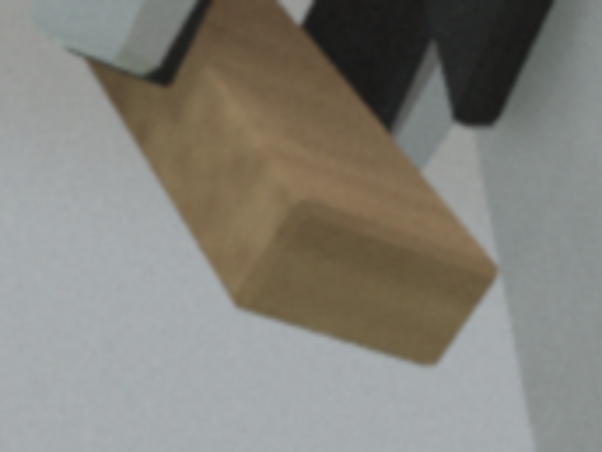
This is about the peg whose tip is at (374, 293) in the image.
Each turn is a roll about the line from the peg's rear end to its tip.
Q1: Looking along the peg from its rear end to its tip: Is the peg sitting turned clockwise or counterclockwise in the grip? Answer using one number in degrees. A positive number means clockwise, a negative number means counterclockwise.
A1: +10

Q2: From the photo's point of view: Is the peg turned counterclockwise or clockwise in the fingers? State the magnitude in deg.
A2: counterclockwise, 10 degrees

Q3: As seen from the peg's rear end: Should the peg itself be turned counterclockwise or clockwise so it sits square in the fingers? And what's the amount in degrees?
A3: counterclockwise, 10 degrees
